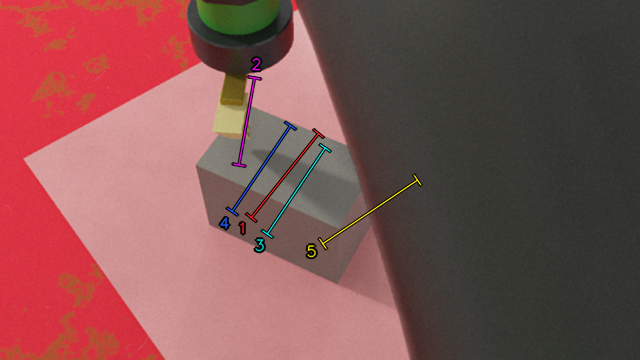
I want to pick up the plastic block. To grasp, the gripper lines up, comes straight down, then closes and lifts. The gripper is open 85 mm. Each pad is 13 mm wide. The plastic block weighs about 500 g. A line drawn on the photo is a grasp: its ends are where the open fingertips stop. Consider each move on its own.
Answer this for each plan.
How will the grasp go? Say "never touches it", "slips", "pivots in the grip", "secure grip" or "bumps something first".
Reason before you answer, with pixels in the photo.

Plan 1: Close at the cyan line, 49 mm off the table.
Open fingertips: (267, 234) and (325, 147)
Way in: clear.
The fingers overlap it by 30 mm from their tips.
Width at the pads: 63 mm
Once gripped, the pads press on it head-on.
Weight: about 500 g
Center of mass: (290, 193), 7 mm horizontally from the middle of where it's gripped
The pads can hold that.
Answer: secure grip

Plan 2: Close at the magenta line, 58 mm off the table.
Open fingertips: (238, 165) and (254, 77)
Way in: a finger hits the plastic block at (245, 148).
Answer: bumps something first
